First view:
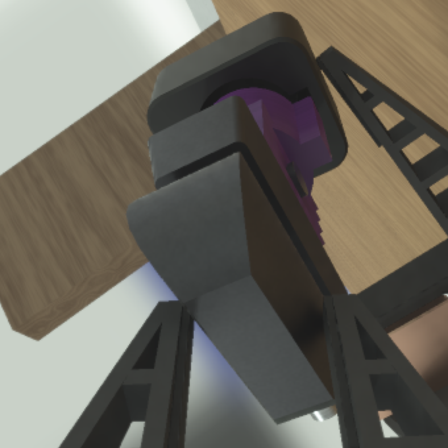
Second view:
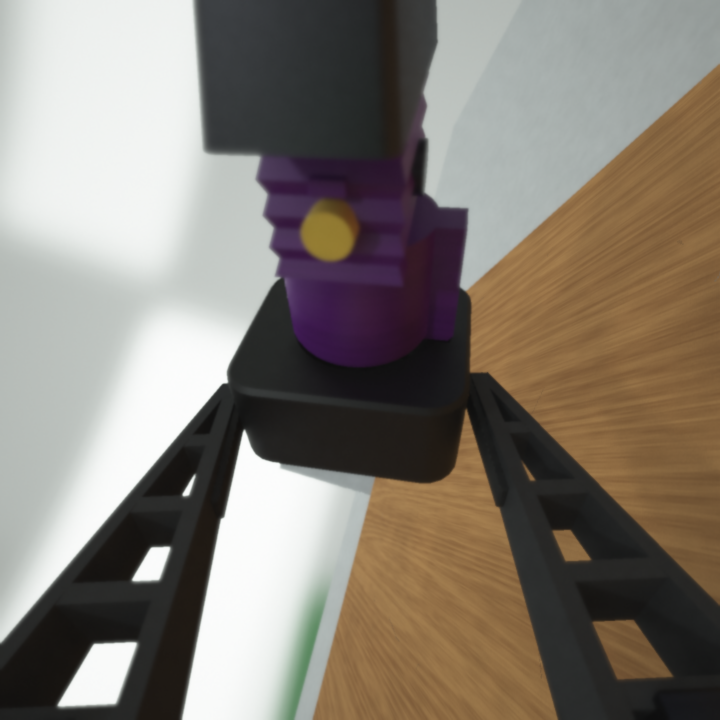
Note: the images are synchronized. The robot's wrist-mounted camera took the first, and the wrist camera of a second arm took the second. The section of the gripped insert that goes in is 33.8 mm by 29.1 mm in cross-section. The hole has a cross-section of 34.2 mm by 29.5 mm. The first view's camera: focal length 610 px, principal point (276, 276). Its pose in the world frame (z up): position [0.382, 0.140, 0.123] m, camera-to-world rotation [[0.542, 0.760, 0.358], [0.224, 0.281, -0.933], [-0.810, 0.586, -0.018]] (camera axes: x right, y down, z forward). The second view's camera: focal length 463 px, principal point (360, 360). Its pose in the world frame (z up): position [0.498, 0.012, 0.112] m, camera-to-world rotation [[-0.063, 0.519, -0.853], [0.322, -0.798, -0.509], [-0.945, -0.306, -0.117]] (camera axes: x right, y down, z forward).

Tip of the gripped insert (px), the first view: (253, 136)
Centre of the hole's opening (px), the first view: (249, 129)
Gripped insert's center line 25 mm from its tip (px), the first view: (255, 181)
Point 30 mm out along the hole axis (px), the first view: (251, 183)
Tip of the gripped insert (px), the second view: (361, 321)
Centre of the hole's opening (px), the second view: (362, 323)
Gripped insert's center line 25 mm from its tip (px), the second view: (356, 211)
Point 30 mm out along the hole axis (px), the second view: (355, 189)
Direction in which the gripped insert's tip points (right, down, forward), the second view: [0.04, 0.72, 0.69]
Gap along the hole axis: 1.7 mm
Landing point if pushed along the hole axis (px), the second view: (362, 327)
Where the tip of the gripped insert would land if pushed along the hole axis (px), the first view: (253, 133)
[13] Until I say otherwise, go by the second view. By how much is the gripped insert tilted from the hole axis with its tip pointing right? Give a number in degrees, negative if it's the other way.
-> 0
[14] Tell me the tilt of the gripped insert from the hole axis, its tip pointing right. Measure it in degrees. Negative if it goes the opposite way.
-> 0
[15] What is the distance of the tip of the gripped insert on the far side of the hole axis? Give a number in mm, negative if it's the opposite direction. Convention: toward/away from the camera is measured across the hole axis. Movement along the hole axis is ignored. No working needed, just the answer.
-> -1.5
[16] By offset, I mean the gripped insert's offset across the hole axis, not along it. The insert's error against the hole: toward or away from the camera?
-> Toward
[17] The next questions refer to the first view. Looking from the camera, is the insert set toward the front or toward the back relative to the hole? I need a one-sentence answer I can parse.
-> It is set toward the back.
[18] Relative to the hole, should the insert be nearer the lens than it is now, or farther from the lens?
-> Nearer
